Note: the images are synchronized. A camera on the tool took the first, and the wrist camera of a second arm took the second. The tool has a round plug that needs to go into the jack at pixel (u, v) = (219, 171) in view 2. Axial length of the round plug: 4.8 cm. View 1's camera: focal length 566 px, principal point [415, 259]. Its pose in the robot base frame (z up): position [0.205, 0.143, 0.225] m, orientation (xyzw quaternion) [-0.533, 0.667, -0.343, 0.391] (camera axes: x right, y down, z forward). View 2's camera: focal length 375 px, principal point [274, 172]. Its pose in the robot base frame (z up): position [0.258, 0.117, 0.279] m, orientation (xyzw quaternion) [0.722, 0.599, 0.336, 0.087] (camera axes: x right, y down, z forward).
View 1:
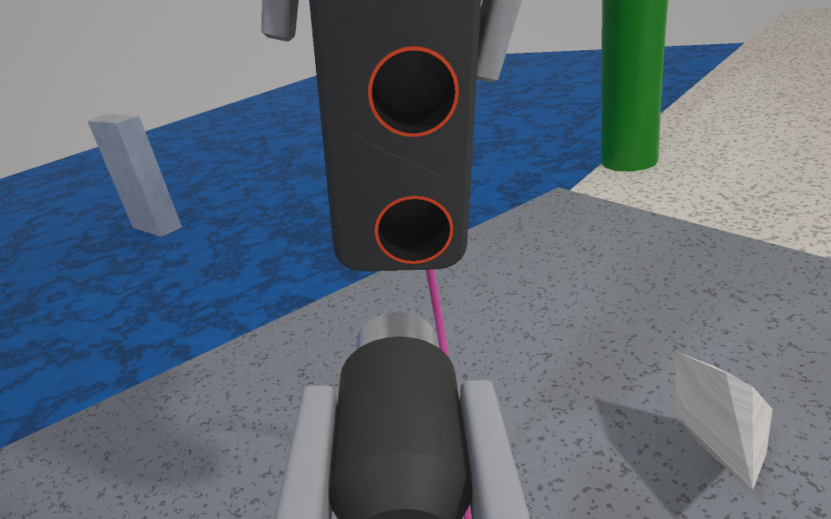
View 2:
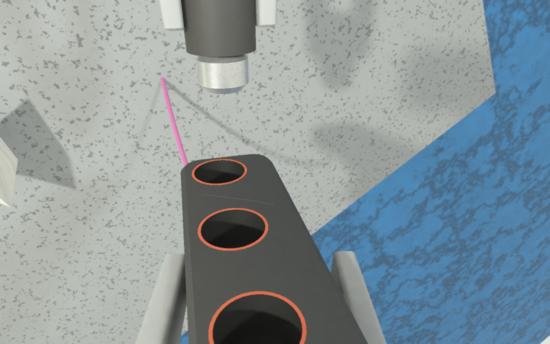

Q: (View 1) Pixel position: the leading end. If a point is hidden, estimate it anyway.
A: [396, 335]
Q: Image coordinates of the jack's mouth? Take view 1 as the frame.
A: [414, 231]
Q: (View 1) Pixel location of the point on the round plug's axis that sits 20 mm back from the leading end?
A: [398, 402]
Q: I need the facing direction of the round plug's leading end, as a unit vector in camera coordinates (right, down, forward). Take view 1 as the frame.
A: [-0.04, -0.55, 0.83]
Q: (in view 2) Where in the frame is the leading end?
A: [224, 89]
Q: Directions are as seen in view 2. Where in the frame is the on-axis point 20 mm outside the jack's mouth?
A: [215, 120]
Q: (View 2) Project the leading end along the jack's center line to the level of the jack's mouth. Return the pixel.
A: [229, 156]
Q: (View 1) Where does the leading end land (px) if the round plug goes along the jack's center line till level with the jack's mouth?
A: [395, 268]
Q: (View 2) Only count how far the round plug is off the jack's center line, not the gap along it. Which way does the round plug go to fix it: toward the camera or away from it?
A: Toward the camera, 12.0 mm.
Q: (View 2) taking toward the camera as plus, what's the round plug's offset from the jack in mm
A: -12.0 mm
